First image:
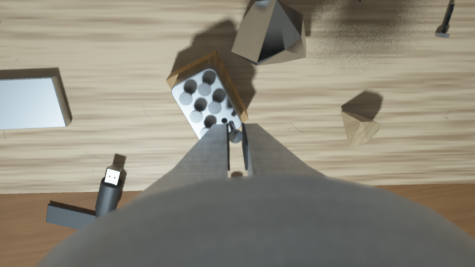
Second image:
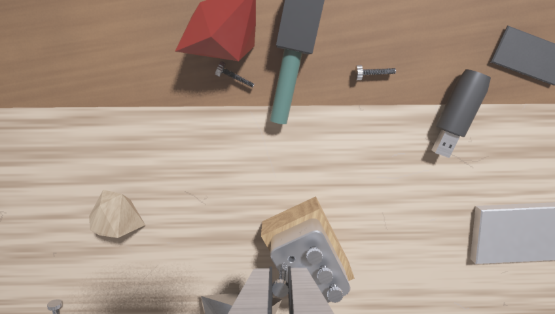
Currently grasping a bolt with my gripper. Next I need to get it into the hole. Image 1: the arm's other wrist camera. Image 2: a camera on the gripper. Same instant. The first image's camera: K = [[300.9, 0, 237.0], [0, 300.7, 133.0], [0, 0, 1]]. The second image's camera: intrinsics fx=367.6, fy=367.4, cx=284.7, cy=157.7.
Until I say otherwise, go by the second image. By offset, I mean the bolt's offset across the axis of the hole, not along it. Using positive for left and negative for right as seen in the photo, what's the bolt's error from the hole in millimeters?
+4 mm
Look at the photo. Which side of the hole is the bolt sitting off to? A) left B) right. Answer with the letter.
A
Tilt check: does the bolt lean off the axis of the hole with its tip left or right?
Right
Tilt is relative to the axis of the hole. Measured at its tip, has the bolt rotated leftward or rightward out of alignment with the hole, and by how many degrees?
Rightward, 6°
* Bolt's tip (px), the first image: [230, 122]
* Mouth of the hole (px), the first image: [224, 120]
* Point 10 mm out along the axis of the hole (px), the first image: [224, 127]
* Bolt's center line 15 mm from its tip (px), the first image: [234, 133]
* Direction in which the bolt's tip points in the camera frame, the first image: [-0.15, -0.42, 0.90]
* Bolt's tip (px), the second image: [284, 265]
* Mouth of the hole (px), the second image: [291, 259]
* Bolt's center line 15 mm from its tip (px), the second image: [281, 284]
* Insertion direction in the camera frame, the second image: [-0.02, -0.26, 0.96]
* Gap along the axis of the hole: 4 mm
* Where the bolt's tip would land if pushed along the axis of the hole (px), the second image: [284, 260]
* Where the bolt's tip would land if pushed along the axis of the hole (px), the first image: [230, 119]
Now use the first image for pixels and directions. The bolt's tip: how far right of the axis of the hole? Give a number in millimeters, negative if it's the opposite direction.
4
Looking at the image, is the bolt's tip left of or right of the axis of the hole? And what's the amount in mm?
Right, 4 mm
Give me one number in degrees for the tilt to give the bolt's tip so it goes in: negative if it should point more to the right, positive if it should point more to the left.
-6°
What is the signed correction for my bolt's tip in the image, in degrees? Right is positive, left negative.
6°
